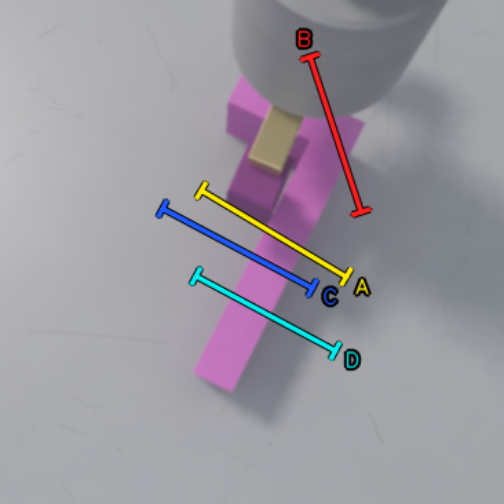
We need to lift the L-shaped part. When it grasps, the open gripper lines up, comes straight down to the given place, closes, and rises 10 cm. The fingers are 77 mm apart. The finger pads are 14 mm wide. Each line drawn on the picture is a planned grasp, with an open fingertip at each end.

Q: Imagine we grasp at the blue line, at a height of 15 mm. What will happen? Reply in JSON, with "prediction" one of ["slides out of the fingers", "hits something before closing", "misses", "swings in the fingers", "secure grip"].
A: {"prediction": "secure grip"}
